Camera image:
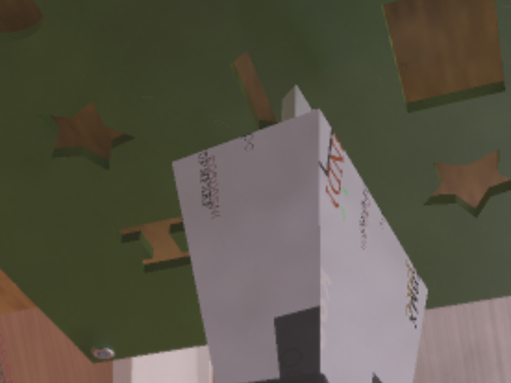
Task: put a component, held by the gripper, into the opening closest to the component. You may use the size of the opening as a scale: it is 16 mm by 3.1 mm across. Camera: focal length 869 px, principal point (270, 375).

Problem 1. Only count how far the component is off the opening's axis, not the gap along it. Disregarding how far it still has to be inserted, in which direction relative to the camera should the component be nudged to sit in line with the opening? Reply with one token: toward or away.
away
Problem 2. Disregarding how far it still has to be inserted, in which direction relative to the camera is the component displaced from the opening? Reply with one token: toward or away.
toward
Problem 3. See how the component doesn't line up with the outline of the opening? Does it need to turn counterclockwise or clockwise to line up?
clockwise
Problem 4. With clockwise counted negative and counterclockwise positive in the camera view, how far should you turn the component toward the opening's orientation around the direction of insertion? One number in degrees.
-9°
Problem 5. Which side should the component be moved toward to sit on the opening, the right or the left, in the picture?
left
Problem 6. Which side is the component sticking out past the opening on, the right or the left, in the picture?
right
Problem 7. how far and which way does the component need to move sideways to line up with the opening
7.8 mm left
